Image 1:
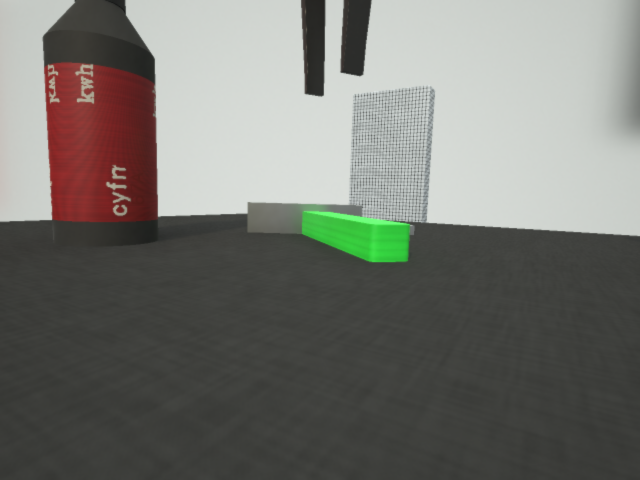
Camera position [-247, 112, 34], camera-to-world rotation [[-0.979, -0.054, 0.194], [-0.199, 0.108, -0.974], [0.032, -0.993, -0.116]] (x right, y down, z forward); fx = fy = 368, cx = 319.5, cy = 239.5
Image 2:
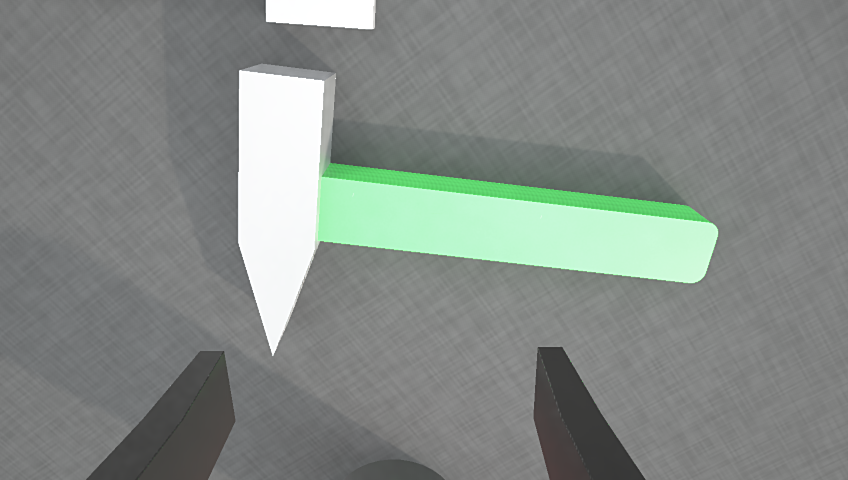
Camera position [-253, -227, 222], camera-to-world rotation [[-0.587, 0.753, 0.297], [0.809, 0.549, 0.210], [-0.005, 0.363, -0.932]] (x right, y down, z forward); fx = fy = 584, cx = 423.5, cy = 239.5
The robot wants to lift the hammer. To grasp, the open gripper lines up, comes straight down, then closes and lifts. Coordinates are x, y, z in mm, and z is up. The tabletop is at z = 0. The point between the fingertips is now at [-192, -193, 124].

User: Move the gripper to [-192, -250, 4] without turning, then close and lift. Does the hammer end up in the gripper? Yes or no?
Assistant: Yes

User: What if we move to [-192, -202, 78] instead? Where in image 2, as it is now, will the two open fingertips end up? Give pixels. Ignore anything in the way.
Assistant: [252, 268] and [478, 265]

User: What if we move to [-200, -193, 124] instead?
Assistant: [250, 358] and [562, 354]

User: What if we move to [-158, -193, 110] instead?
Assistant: [179, 448] and [435, 445]

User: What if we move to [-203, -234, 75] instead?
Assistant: [171, 166] and [408, 162]
